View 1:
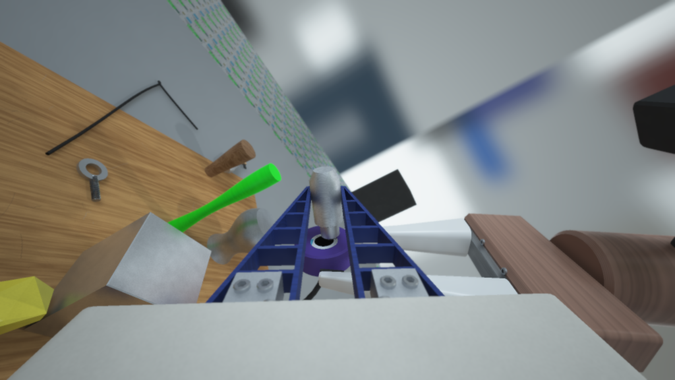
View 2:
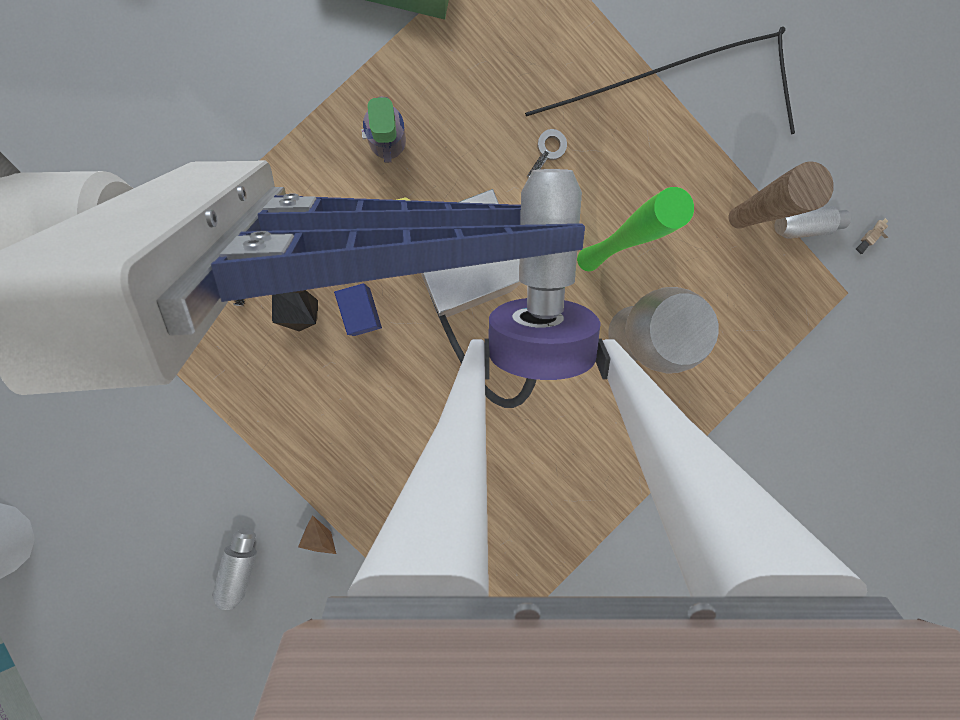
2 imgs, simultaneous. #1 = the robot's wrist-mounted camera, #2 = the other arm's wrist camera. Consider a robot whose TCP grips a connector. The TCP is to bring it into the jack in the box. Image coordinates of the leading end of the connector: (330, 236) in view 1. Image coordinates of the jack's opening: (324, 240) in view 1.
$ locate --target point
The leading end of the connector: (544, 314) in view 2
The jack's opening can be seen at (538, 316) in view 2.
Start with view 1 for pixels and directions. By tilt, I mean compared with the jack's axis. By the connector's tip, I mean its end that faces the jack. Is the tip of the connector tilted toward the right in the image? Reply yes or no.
yes
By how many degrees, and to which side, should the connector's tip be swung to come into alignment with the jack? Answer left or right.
3 degrees, left
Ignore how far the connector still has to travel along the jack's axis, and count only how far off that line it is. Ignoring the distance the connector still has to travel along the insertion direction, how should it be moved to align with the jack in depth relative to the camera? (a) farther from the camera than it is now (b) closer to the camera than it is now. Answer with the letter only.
b
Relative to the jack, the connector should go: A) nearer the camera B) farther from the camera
A
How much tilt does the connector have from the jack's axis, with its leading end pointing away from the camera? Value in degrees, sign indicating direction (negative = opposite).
0
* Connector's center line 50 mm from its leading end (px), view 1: (323, 173)
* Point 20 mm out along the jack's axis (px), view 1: (322, 217)
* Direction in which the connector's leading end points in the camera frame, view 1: [0.09, 0.92, 0.38]
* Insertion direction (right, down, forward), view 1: [0.04, 0.93, 0.38]
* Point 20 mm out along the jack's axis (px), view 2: (540, 269)
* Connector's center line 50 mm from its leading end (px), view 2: (551, 179)
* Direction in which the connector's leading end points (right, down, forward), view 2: [0.01, 0.90, 0.43]
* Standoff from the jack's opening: 3.1 mm
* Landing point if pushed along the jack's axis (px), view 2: (544, 321)
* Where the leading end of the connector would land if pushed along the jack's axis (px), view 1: (330, 239)
